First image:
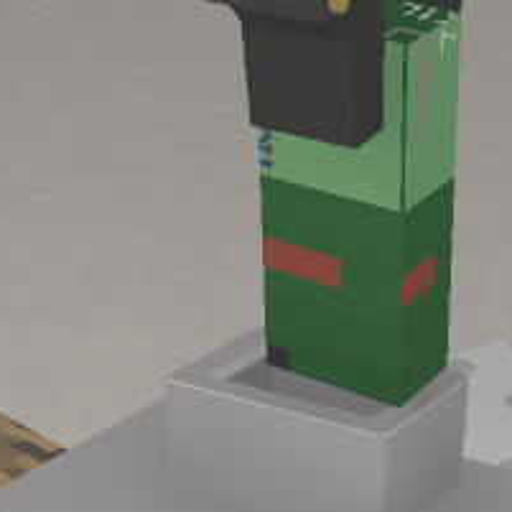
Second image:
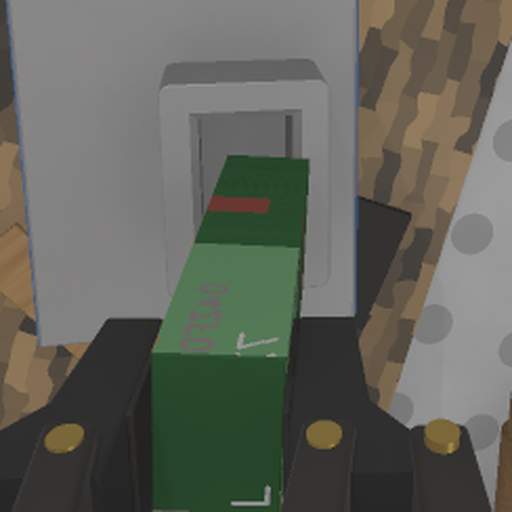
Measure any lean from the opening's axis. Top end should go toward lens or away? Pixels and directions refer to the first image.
away
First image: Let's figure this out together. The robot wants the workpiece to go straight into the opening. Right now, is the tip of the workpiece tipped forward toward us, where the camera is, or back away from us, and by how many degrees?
Back away from us, 9 degrees.
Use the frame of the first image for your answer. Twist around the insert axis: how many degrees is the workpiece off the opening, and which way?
3°, clockwise
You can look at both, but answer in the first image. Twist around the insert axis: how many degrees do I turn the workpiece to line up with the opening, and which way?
3°, counterclockwise
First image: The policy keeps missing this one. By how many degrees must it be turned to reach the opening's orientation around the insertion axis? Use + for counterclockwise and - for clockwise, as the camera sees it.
3°
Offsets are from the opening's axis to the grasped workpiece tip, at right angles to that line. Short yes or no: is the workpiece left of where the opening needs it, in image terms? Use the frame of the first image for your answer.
No
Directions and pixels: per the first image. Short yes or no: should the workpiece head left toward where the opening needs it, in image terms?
Yes
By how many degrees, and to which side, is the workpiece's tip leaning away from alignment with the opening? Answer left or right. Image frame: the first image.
2 degrees, right
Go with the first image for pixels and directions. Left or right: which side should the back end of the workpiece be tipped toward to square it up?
Right
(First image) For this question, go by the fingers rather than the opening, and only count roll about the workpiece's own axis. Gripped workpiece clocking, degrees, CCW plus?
-3°
